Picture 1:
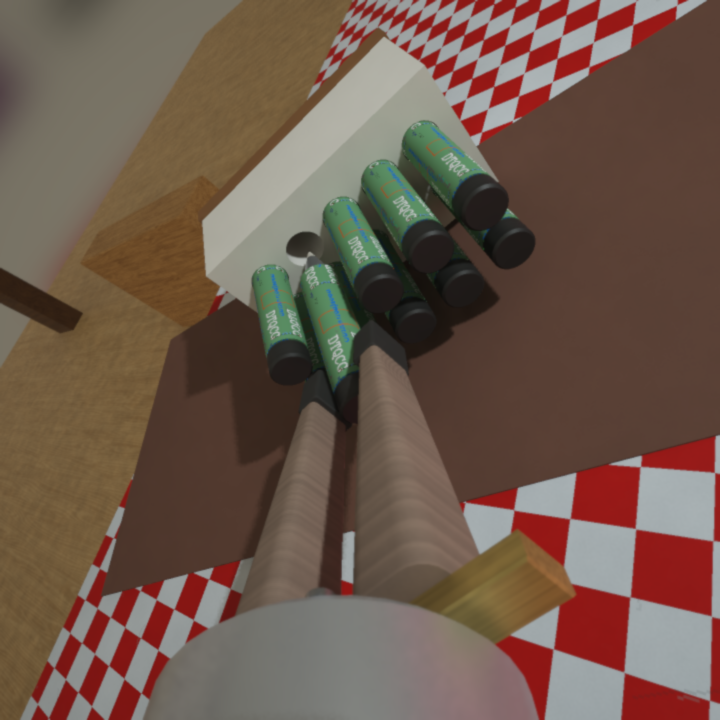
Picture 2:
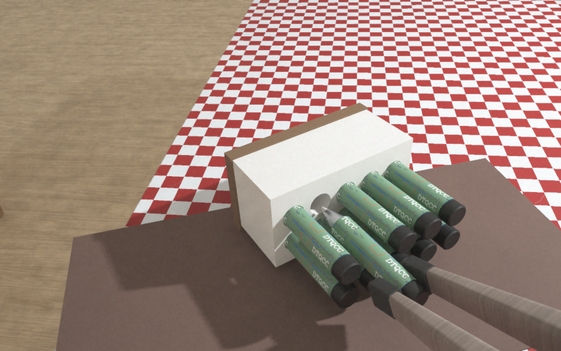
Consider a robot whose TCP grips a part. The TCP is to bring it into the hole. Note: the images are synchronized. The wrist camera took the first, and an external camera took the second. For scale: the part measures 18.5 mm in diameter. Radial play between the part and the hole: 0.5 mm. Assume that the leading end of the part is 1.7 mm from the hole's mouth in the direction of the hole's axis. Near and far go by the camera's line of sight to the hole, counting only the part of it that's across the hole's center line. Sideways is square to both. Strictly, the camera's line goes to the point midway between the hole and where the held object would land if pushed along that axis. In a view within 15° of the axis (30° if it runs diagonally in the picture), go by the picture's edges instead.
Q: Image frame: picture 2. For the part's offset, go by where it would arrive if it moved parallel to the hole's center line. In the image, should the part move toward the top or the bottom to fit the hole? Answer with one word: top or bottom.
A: top
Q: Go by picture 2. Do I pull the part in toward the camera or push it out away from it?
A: Pull it in toward the camera, 2.4 mm.
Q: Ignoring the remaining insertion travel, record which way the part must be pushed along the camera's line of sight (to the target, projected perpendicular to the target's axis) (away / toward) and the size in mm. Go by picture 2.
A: Toward, 2.4 mm
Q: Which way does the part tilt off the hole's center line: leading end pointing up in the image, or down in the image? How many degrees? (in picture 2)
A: up, 1 degree
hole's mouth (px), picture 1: (305, 248)
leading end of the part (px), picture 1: (309, 253)
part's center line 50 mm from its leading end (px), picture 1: (331, 313)
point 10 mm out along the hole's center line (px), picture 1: (308, 259)
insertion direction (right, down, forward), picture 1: [-0.25, -0.65, 0.72]
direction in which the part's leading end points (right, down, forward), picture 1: [-0.26, -0.67, 0.70]
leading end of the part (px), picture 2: (322, 207)
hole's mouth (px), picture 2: (320, 203)
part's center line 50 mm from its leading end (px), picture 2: (362, 246)
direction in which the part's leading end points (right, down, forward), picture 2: [-0.51, -0.51, 0.69]
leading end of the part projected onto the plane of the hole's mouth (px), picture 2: (320, 206)
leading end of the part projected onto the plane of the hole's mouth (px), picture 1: (309, 252)
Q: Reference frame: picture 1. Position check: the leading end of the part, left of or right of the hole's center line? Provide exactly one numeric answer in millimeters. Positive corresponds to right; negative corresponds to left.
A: 1.3
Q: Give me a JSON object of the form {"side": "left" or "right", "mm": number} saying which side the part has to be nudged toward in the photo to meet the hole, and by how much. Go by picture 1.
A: {"side": "left", "mm": 1.3}
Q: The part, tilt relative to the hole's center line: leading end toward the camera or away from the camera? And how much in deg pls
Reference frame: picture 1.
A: toward, 1 degree
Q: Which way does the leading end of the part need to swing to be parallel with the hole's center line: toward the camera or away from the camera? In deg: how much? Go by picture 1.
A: away, 1 degree
